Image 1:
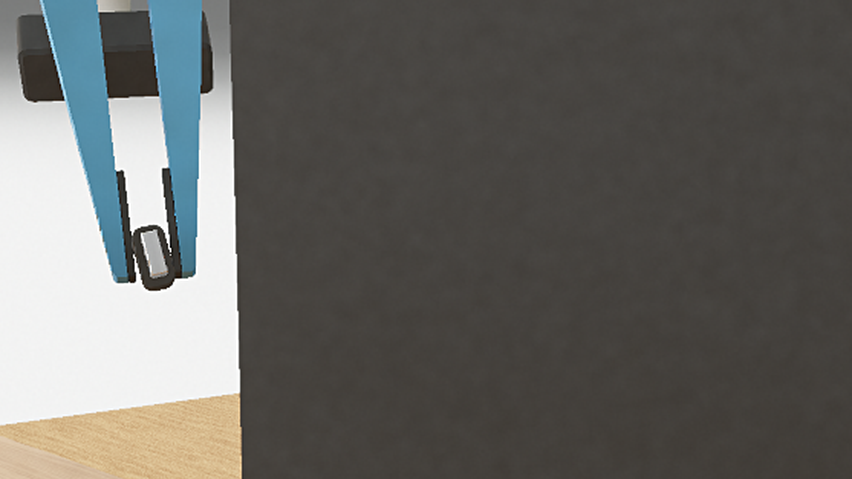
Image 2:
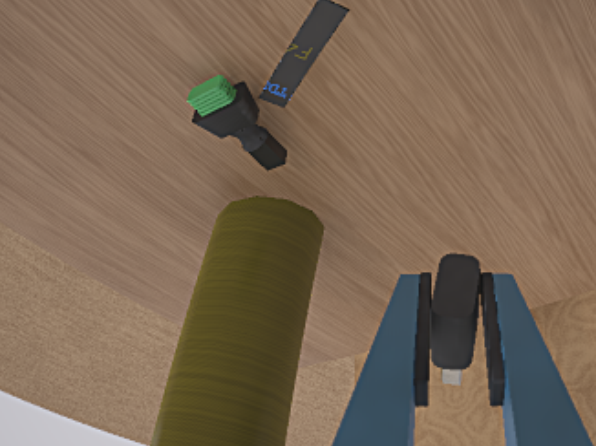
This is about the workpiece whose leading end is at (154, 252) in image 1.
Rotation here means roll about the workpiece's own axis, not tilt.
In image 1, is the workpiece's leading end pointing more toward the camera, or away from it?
Toward
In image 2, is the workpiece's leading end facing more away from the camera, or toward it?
Away
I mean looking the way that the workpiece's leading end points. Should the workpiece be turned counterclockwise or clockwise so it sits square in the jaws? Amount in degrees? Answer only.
9 degrees counterclockwise
